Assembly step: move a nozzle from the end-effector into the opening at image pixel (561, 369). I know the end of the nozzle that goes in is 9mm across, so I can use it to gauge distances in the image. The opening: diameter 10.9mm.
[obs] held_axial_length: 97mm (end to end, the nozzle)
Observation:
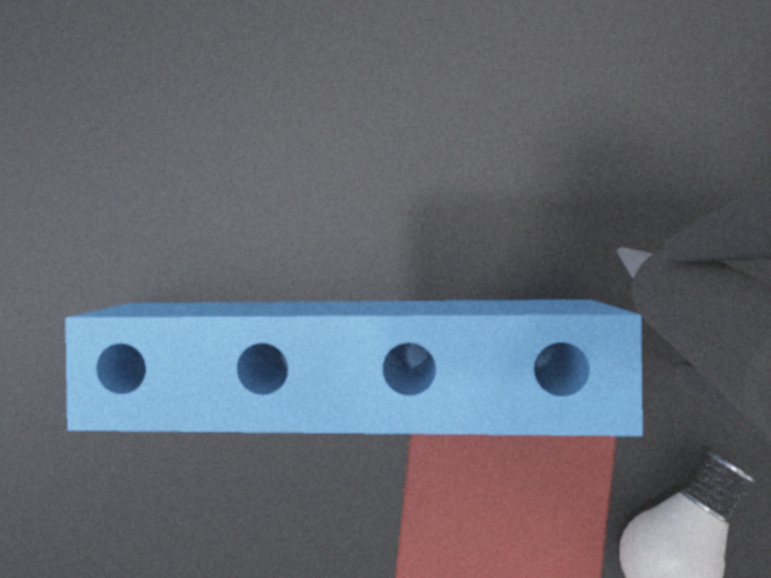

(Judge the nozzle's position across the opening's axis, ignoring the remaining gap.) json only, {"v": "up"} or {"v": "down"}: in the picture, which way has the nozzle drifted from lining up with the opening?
{"v": "up"}

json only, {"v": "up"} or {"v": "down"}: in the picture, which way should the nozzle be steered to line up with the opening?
{"v": "down"}

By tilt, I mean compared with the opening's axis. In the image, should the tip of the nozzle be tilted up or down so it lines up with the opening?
down

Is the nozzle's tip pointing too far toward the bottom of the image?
No

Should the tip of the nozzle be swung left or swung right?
It should be swung left.

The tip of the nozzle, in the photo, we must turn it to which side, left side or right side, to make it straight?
left

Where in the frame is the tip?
x=622, y=251

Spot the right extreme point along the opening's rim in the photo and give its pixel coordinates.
x=589, y=369

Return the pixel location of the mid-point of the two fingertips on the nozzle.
x=692, y=309

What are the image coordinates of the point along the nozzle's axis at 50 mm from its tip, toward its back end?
x=689, y=298

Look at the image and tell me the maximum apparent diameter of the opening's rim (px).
56 px

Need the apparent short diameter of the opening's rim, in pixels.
54 px

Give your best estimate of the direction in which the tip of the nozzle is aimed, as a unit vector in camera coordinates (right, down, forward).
[0.16, -0.13, 0.98]

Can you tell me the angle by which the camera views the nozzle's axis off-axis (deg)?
13°

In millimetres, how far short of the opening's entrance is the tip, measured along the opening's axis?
Unclear from nearly end-on: roughly 0 to 10 mm. A side view would settle it.

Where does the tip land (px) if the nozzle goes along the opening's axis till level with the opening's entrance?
x=620, y=251

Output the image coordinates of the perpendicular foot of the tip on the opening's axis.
x=562, y=370

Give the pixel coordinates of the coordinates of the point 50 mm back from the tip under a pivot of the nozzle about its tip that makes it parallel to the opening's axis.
x=707, y=255
